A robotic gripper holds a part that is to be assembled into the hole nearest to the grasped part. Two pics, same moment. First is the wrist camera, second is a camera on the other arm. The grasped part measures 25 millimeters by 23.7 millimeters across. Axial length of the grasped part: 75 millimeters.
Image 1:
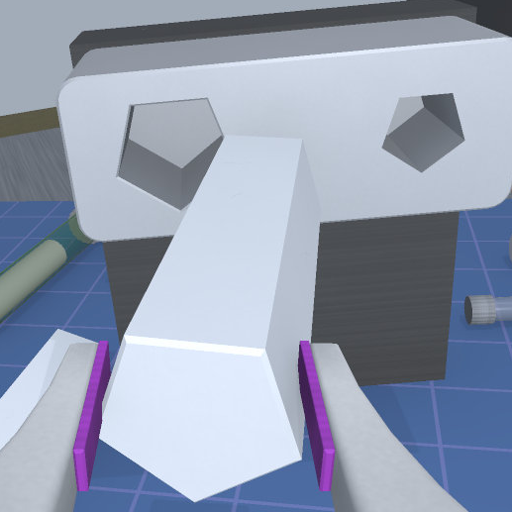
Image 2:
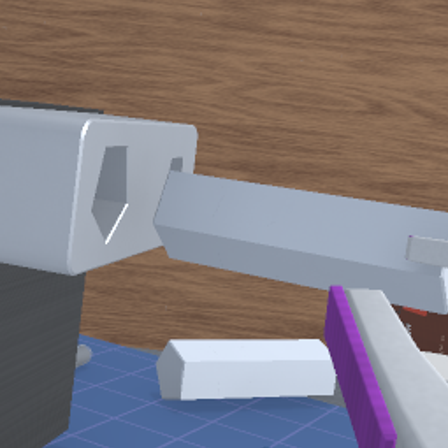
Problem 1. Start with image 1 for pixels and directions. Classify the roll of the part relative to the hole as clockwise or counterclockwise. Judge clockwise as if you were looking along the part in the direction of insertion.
Clockwise

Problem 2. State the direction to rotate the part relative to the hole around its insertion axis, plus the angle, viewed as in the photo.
counterclockwise, 5°

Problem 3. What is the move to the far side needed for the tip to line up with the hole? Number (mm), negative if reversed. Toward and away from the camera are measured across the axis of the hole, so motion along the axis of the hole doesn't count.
-5.1

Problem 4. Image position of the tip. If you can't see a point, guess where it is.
(262, 185)

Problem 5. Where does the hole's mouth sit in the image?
(174, 153)

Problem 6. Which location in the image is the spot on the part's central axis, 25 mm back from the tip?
(247, 235)

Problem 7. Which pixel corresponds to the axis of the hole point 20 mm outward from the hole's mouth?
(172, 184)

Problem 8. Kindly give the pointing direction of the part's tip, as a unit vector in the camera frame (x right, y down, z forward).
[0.18, -0.46, 0.87]

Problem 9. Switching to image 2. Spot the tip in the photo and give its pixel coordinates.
(175, 210)

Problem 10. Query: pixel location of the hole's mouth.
(112, 190)

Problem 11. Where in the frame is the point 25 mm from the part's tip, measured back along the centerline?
(258, 225)

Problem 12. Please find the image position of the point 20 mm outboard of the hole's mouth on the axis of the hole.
(185, 201)

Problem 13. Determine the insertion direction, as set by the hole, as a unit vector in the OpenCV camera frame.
[-0.93, -0.14, 0.34]

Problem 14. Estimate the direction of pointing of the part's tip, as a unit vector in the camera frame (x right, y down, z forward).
[-0.85, -0.14, 0.51]

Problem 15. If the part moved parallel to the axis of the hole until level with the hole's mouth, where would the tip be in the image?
(133, 204)

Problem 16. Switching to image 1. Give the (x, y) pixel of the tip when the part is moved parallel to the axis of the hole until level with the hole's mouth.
(256, 166)

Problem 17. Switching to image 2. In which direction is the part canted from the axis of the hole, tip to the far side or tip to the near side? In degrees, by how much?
11 degrees to the far side
